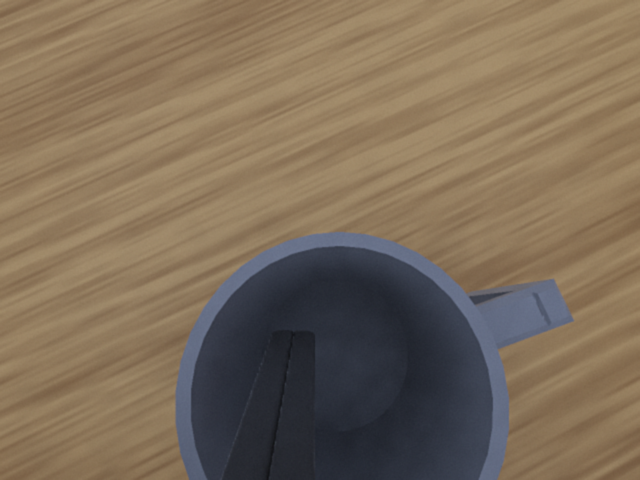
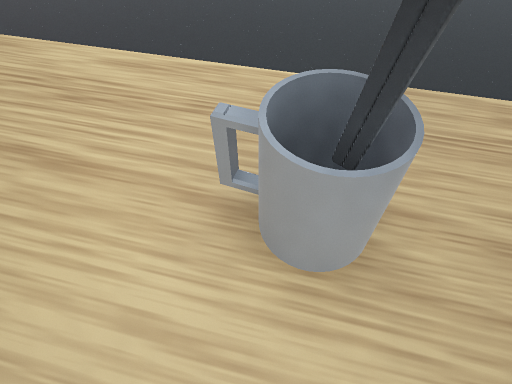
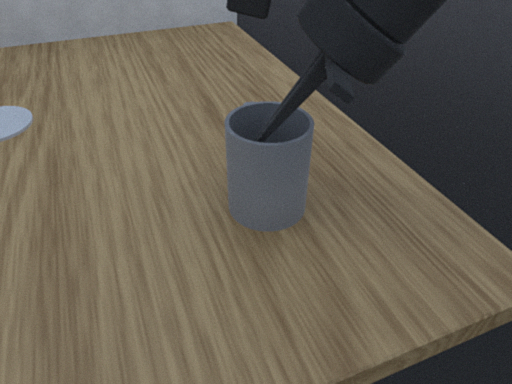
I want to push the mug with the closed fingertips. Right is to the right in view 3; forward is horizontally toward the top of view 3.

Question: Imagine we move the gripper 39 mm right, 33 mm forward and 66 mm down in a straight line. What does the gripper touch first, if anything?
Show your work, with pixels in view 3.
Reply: Path of the gripper's tip: (254, 145) to (292, 184)
Height above the table: 75 mm to 9 mm
After 28 mm, a finger hits the mug at (309, 127).
Answer: The mug
